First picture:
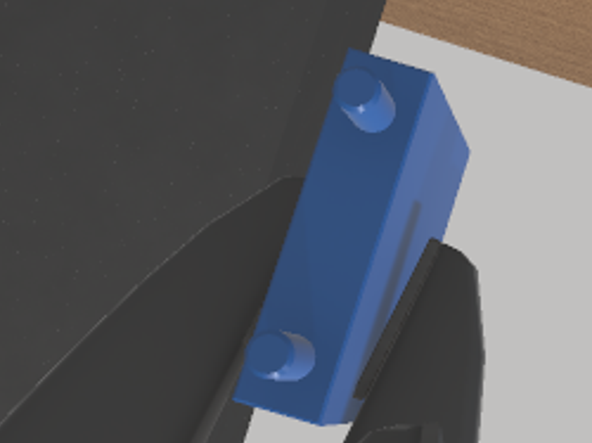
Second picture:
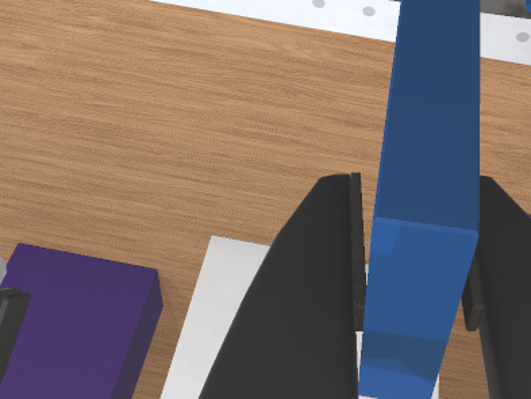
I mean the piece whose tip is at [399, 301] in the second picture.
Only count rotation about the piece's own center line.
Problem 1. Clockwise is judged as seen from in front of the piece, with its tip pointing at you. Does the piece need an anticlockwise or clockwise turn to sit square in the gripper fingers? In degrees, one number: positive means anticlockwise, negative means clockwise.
-9
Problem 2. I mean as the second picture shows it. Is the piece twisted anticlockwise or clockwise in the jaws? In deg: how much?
9 degrees clockwise
